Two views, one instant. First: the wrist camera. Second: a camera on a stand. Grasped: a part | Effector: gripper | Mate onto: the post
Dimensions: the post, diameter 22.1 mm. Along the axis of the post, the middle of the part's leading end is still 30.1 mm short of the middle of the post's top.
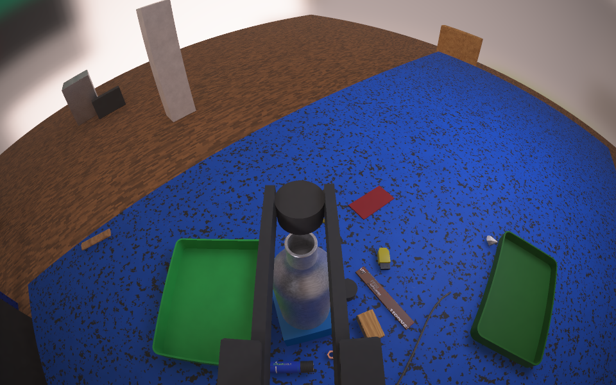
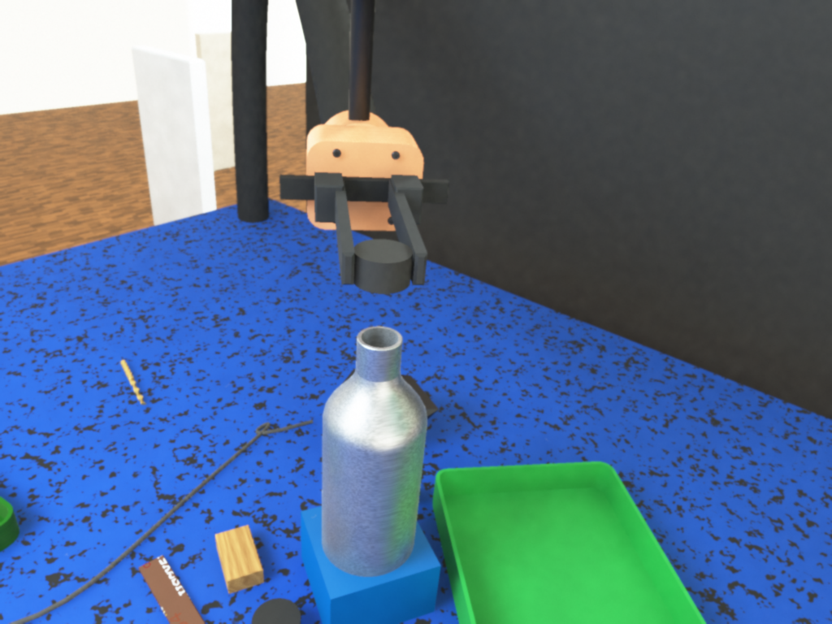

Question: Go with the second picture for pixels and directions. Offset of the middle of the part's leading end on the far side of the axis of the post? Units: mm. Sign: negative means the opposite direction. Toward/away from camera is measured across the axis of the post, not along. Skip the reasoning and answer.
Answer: 0.4
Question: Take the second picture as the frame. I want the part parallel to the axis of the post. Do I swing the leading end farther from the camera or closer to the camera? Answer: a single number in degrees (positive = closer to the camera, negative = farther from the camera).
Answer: 0
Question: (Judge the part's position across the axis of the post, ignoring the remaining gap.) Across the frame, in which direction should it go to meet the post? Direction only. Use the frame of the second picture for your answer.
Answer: right
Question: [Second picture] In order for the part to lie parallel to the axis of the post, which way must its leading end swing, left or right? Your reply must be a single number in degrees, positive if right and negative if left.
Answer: 0
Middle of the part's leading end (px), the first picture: (300, 215)
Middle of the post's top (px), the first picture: (300, 242)
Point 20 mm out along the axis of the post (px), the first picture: (299, 225)
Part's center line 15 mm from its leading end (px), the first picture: (299, 198)
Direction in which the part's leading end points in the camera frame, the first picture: [0.01, 0.68, 0.74]
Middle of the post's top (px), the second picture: (379, 337)
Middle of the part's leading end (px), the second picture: (381, 281)
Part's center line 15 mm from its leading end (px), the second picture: (383, 251)
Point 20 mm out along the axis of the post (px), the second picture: (382, 300)
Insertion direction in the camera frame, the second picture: [-0.08, 0.87, 0.48]
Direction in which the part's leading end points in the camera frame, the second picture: [-0.08, 0.87, 0.48]
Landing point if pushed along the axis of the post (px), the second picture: (378, 337)
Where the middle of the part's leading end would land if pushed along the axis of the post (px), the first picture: (302, 243)
